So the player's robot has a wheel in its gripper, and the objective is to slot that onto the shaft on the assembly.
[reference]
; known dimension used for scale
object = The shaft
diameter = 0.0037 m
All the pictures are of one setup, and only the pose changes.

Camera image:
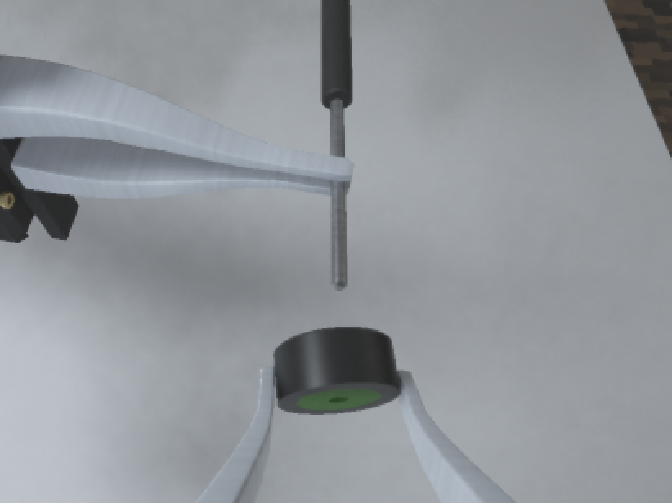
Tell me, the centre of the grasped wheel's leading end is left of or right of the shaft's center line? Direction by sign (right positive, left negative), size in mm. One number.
-1.8

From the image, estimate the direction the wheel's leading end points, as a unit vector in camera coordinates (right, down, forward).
[-0.07, -0.93, 0.37]

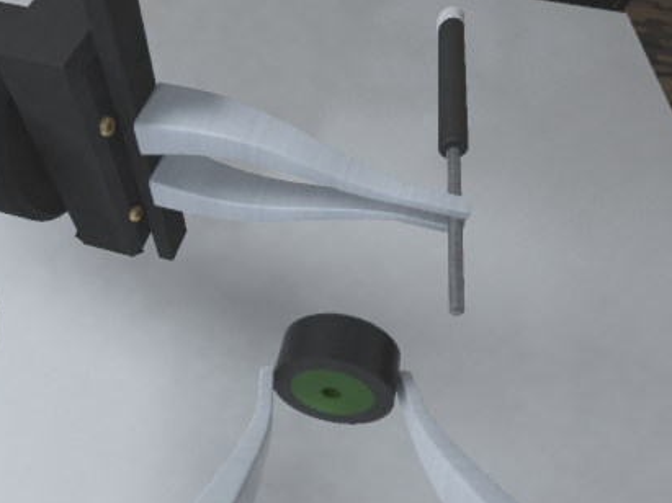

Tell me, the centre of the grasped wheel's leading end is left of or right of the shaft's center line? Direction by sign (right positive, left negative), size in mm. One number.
-26.3

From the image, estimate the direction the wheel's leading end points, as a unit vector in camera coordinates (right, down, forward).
[0.25, -0.79, 0.57]

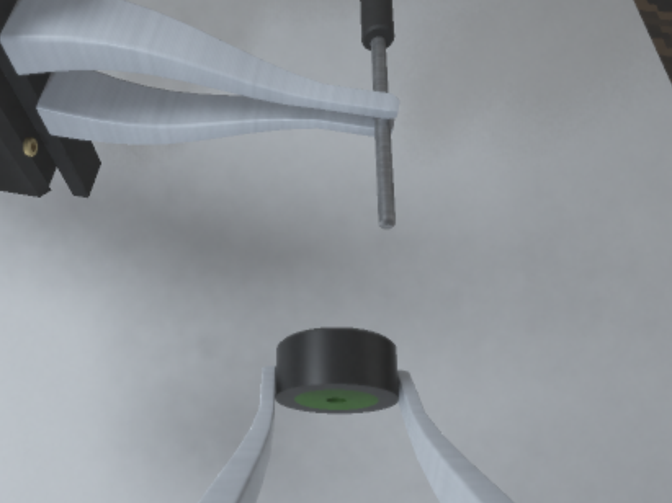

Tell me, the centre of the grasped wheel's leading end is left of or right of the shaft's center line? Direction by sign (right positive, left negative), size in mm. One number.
-12.1

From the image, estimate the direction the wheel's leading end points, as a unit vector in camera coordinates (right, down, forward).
[0.04, -0.93, 0.36]

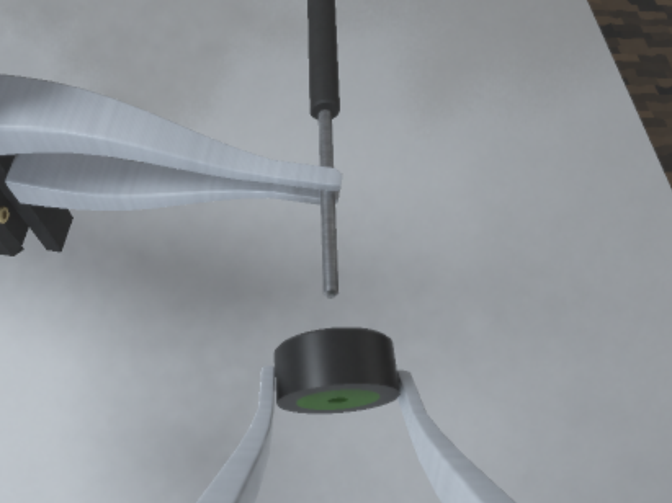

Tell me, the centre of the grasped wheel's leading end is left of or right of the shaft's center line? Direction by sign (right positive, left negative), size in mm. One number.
0.0

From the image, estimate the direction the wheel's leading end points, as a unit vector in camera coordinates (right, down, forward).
[-0.05, -0.93, 0.36]

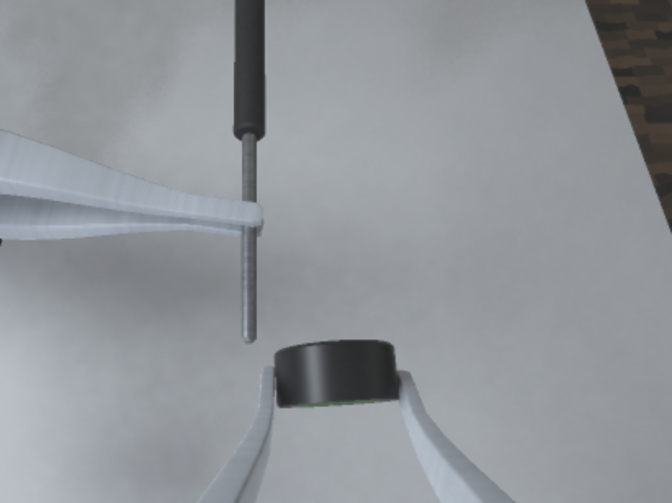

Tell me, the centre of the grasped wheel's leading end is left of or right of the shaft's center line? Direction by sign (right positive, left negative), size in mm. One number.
19.2

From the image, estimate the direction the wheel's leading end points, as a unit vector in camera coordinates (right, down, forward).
[-0.06, -0.98, 0.18]

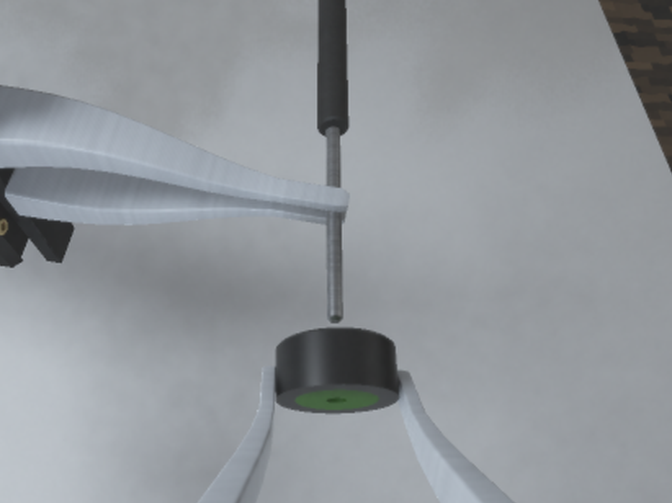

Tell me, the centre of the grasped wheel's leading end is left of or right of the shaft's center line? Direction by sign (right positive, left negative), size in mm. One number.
-0.1

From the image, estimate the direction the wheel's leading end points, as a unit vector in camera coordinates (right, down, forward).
[0.01, -0.93, 0.36]

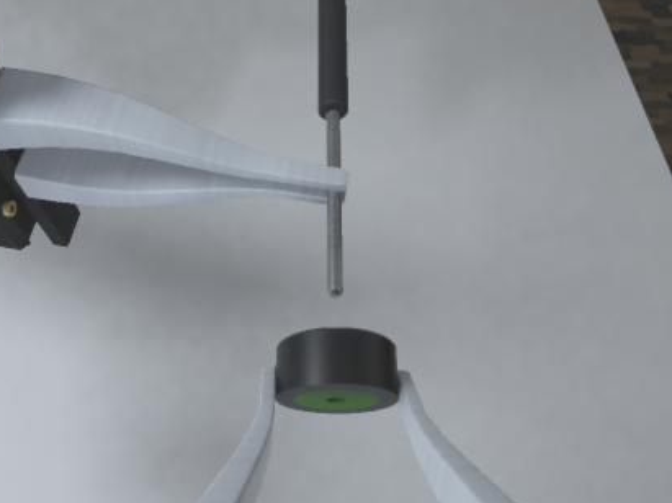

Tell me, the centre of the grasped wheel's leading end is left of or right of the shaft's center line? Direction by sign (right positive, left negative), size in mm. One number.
0.0

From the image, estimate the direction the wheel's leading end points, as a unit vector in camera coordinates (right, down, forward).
[0.04, -0.93, 0.36]

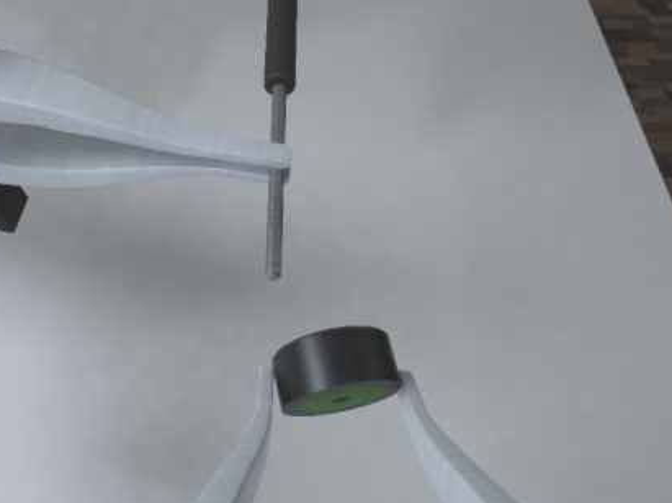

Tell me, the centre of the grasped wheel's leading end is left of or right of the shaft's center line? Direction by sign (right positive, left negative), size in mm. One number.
12.9

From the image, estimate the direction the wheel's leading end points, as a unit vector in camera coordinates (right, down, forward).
[-0.18, -0.92, 0.36]
